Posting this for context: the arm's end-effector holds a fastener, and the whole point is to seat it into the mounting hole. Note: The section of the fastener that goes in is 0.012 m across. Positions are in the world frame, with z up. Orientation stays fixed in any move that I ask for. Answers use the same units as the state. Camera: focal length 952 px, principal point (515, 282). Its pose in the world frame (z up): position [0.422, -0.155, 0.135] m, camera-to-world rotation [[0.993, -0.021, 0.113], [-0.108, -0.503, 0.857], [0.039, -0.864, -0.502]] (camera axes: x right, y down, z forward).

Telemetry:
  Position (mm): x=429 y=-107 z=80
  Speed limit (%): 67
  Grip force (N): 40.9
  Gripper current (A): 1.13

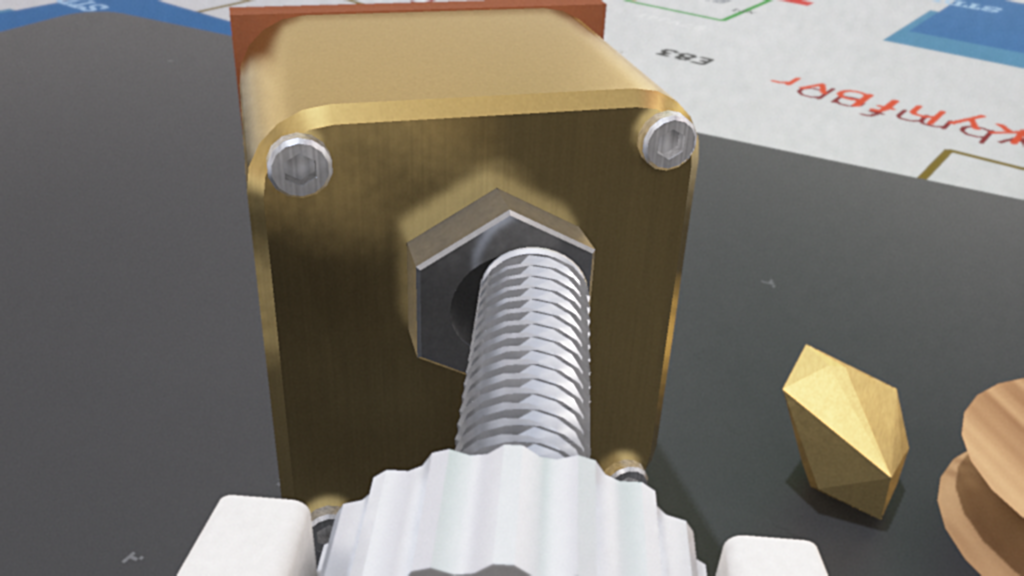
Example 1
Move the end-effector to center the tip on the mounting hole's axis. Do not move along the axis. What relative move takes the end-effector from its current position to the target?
x=-2 y=0 z=-4
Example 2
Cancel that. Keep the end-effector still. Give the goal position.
x=429 y=-107 z=80
